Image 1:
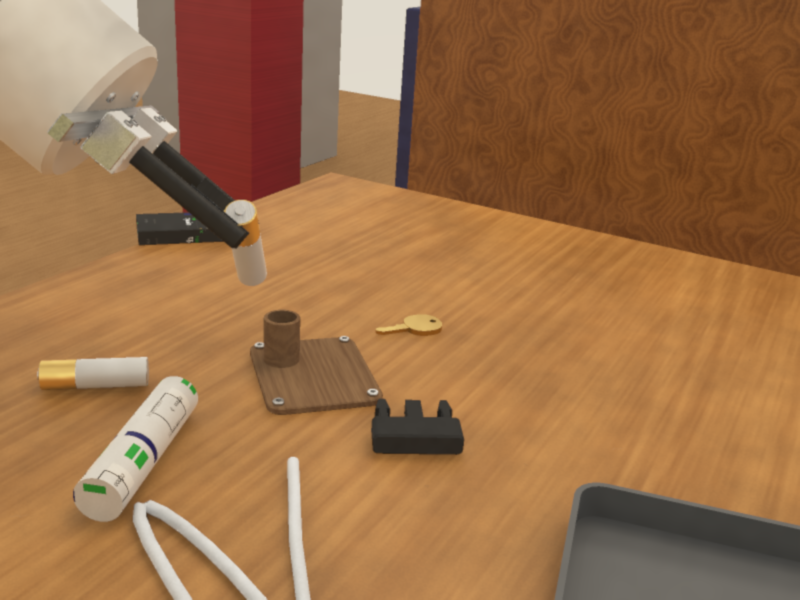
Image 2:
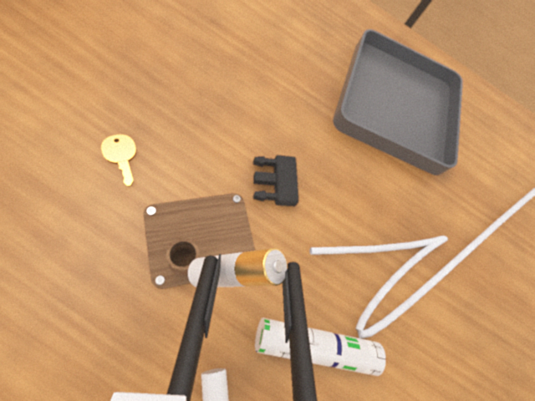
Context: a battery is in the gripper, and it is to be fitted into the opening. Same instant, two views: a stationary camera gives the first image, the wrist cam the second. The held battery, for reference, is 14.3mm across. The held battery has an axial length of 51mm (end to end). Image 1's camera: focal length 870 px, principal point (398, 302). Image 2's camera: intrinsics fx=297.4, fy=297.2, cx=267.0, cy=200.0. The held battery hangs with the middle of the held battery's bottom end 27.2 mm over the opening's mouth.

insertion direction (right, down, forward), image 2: [-0.24, 0.36, 0.90]
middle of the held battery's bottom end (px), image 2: (199, 272)
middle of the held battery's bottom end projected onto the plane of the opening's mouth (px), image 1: (252, 324)
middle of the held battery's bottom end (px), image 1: (252, 274)
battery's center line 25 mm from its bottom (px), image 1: (246, 244)
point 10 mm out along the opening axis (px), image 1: (282, 299)
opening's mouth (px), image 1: (282, 316)
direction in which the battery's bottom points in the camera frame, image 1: [-0.04, 0.53, 0.85]
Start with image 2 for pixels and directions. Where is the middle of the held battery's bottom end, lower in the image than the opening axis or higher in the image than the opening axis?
lower
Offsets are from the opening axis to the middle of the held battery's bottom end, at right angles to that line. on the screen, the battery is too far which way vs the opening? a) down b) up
a
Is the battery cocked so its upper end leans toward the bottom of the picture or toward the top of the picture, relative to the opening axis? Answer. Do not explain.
down
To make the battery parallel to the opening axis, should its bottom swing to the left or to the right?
right
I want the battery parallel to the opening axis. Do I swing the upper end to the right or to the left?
left
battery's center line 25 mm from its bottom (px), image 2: (233, 269)
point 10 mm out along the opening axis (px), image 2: (182, 250)
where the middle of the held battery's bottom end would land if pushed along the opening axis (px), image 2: (198, 279)
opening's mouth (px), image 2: (183, 253)
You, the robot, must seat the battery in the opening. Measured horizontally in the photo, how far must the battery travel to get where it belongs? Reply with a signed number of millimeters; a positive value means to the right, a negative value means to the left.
-9.9 mm
